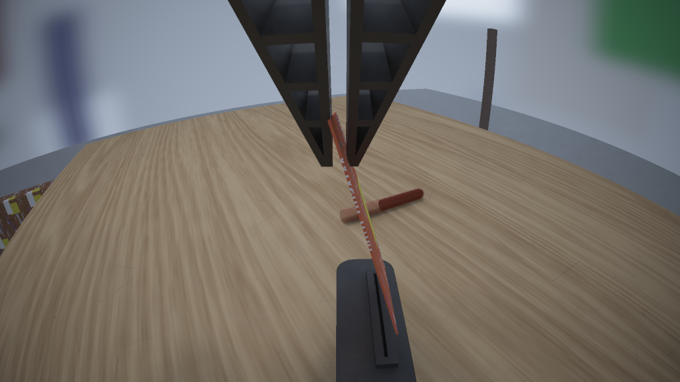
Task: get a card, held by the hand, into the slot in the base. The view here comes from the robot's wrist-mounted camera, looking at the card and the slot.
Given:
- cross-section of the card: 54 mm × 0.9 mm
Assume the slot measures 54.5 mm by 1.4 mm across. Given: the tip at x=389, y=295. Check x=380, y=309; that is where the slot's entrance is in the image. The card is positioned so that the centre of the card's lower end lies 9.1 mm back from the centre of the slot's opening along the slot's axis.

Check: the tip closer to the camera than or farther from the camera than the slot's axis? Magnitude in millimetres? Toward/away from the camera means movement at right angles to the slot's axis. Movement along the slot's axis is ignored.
1.8 mm farther
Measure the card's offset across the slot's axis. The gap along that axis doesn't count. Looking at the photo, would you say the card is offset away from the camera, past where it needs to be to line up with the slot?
Yes
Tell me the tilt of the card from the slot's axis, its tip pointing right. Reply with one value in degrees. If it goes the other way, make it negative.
19
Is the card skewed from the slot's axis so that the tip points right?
Yes
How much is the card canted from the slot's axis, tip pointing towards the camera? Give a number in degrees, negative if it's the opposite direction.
6
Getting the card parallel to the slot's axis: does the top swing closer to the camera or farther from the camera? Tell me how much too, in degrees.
6 degrees closer
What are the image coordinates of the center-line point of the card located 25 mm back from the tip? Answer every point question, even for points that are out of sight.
x=376, y=252
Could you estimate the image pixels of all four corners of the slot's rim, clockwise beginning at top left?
x=374, y=274, x=376, y=274, x=387, y=354, x=384, y=354
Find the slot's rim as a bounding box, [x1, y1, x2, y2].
[374, 274, 387, 354]
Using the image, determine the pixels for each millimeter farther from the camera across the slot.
1.5
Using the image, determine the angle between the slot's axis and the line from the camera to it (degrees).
41
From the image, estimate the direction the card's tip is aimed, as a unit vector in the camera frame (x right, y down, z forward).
[0.30, 0.91, 0.28]
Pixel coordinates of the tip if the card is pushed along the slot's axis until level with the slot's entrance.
x=388, y=308
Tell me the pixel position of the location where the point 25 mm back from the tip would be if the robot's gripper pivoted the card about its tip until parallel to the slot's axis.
x=394, y=255
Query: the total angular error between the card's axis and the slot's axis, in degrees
20
